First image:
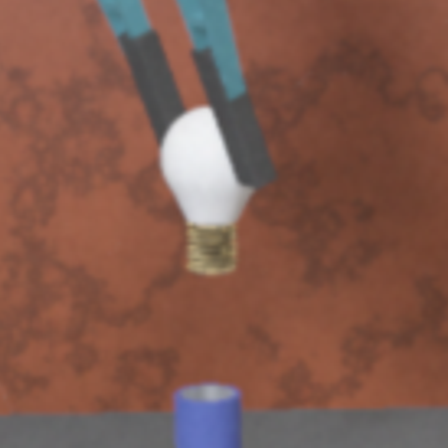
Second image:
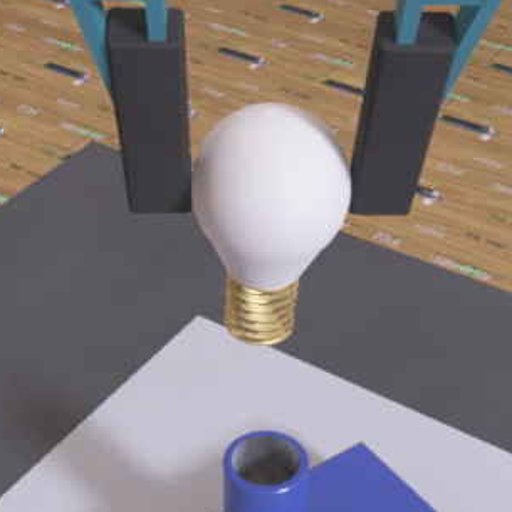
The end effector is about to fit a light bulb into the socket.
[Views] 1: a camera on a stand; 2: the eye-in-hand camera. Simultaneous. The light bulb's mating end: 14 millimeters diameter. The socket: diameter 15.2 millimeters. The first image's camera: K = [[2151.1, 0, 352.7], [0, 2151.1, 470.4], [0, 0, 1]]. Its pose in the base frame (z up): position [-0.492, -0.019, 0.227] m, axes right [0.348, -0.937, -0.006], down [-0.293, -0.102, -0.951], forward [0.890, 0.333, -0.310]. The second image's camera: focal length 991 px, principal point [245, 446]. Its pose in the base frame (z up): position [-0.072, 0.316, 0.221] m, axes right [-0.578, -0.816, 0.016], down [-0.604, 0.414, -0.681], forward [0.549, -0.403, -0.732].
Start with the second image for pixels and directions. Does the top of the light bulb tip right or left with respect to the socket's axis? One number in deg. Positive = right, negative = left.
2
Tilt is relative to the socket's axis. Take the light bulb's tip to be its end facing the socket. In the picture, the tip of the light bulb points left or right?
left
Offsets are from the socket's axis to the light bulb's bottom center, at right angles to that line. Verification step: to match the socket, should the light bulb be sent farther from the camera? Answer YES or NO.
NO
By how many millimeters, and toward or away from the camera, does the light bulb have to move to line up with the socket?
4.1 mm toward the camera.
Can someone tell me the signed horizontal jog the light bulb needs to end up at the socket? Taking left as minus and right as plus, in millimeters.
+2.7 mm
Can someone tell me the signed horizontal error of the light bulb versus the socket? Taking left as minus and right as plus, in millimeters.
-2.7 mm
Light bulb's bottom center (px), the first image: [212, 267]
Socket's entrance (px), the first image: [207, 393]
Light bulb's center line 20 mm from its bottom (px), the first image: [212, 197]
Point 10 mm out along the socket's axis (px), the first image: [206, 359]
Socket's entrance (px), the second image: [266, 460]
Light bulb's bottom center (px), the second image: [258, 324]
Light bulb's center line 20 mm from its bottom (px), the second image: [266, 239]
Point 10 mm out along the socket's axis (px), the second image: [267, 428]
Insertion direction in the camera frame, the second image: [-0.02, 0.68, 0.73]
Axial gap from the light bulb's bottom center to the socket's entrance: 35.3 mm
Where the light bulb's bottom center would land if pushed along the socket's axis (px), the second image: [254, 446]
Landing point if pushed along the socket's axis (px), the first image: [215, 389]
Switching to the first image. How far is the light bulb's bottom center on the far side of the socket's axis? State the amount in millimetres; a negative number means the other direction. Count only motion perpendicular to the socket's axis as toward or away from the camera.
4.3
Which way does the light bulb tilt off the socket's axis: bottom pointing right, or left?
Left
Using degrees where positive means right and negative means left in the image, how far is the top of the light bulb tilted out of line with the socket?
2°
